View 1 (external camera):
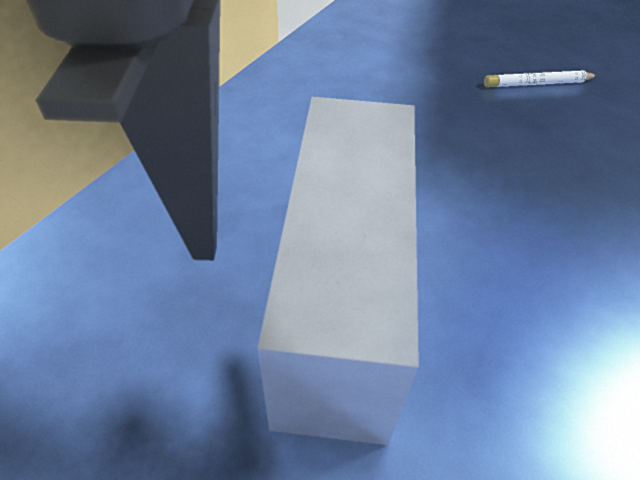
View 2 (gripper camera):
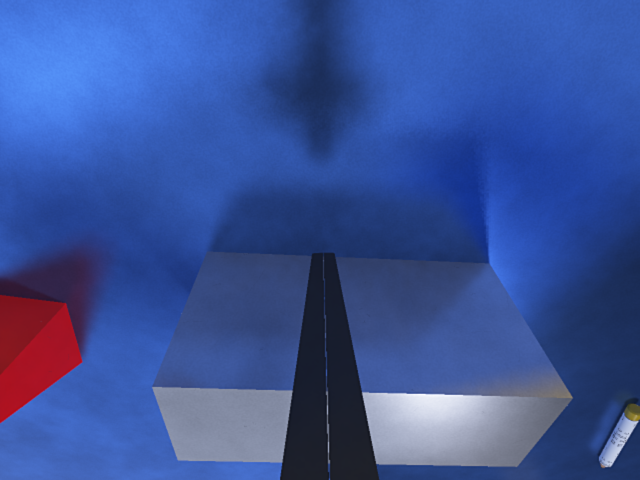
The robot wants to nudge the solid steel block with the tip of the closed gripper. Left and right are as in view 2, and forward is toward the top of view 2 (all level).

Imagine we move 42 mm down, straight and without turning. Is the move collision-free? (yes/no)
yes
